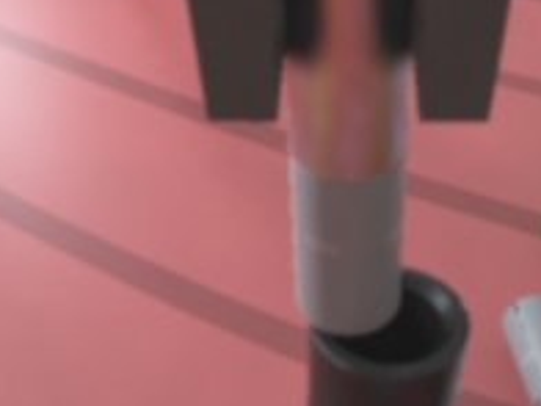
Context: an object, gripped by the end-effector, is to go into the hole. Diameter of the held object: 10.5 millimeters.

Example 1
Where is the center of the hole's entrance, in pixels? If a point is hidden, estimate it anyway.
(390, 316)
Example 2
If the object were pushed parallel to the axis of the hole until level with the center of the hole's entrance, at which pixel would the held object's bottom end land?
(347, 310)
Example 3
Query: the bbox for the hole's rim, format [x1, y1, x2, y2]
[334, 279, 445, 357]
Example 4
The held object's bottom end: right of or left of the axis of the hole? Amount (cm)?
left, 0.44 cm
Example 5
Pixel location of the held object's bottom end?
(347, 299)
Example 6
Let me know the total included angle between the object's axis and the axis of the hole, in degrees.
3°
